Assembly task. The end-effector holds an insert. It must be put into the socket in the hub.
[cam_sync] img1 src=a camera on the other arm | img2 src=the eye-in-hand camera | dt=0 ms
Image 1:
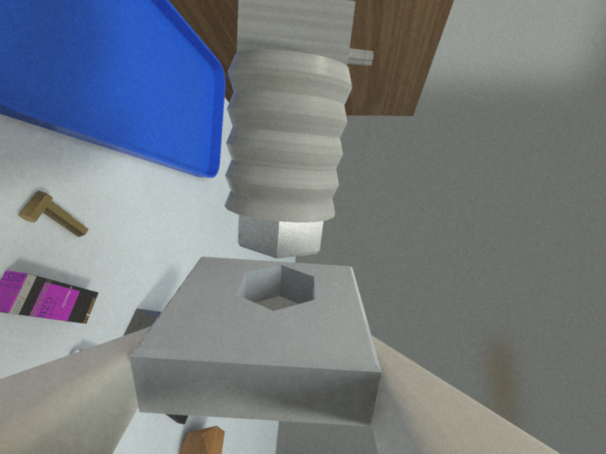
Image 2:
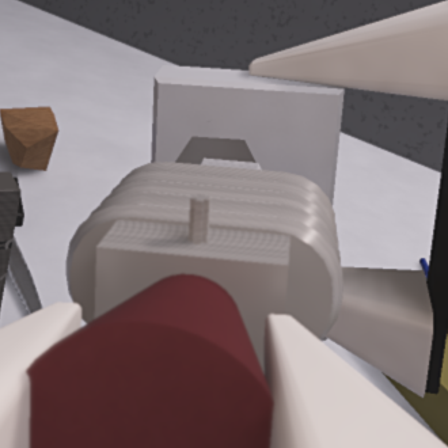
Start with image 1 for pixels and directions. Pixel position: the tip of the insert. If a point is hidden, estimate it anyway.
(280, 242)

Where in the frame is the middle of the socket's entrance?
(277, 285)

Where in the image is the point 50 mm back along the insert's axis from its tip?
(296, 54)

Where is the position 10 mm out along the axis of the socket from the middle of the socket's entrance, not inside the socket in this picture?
(279, 257)

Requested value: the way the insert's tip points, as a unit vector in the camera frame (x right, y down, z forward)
[-0.10, 0.95, 0.28]

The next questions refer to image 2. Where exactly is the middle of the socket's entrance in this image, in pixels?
(215, 181)

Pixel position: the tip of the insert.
(228, 203)

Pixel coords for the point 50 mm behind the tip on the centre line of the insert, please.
(195, 302)

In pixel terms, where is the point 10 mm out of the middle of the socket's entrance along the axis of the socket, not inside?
(213, 194)

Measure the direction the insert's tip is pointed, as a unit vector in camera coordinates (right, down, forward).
[0.07, -0.17, 0.98]

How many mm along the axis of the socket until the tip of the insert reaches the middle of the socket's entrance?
17.1 mm

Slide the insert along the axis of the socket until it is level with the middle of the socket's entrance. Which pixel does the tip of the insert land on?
(230, 180)

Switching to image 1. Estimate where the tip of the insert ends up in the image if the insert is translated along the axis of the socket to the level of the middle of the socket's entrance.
(278, 292)

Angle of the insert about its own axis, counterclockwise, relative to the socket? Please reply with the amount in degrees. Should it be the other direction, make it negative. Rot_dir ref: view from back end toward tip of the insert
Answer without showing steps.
0

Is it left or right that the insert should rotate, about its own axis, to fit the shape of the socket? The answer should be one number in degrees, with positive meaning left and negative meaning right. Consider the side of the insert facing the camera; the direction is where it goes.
0

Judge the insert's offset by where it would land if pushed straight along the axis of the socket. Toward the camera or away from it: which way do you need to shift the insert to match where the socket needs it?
Away

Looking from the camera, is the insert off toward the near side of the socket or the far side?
Near side

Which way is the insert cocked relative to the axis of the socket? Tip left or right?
Left

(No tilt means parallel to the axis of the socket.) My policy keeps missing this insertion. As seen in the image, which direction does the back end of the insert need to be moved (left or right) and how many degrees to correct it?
Left, 2 degrees

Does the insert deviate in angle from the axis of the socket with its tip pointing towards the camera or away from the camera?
Towards

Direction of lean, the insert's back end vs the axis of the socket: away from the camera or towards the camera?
Away

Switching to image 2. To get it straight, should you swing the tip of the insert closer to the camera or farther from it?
closer
